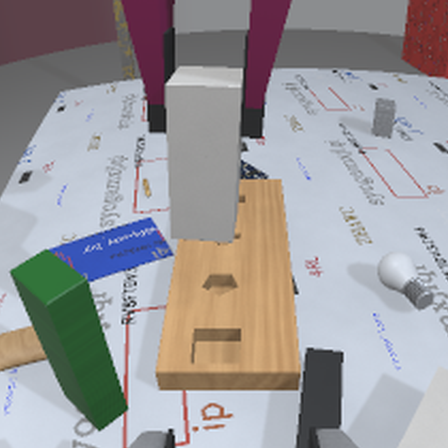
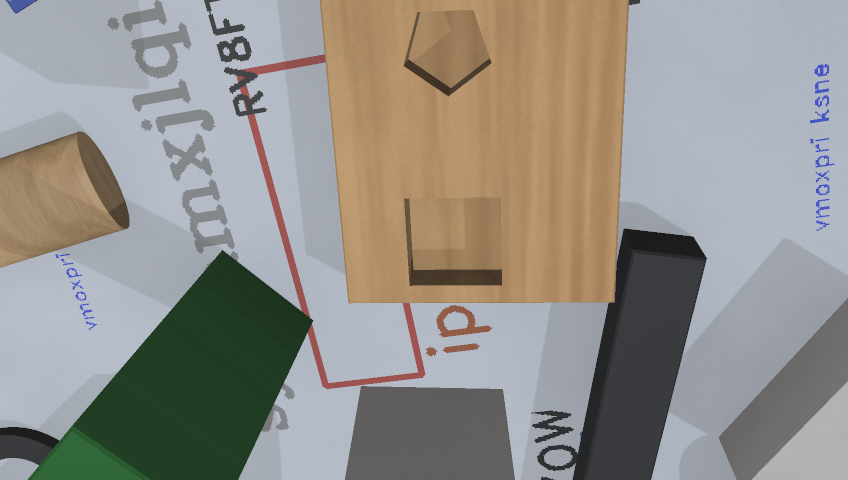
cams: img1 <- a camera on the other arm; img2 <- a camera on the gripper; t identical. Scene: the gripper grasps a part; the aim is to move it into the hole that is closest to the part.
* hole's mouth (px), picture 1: (216, 345)
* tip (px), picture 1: (205, 224)
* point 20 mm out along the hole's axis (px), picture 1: (214, 315)
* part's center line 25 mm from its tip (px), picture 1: (206, 166)
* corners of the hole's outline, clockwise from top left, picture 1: (194, 328), (240, 328), (240, 363), (190, 363)
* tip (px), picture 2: (430, 444)
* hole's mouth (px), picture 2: (453, 242)
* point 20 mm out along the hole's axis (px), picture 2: (449, 276)
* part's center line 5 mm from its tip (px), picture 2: (430, 464)
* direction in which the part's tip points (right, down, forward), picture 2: [0.01, -0.37, 0.93]
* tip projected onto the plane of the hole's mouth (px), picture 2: (454, 263)
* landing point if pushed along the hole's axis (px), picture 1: (215, 353)
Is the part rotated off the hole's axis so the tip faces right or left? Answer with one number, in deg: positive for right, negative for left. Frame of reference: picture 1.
-4
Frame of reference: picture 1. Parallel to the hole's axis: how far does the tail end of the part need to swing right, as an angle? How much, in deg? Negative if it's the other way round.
-4
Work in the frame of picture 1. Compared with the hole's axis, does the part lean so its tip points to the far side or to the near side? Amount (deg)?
1° to the far side
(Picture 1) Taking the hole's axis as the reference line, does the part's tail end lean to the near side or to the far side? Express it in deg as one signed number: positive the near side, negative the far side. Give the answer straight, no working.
+1
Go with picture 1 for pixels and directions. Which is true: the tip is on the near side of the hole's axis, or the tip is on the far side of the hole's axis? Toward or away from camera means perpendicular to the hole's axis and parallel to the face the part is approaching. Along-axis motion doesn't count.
near side
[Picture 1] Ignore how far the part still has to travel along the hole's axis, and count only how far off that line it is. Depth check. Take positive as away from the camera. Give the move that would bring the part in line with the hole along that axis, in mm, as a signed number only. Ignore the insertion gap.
+5.6
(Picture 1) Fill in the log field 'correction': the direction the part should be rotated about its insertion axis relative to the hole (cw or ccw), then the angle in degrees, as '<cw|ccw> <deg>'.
ccw 4
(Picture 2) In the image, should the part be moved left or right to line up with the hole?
Left
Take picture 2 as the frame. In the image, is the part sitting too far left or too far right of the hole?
Right
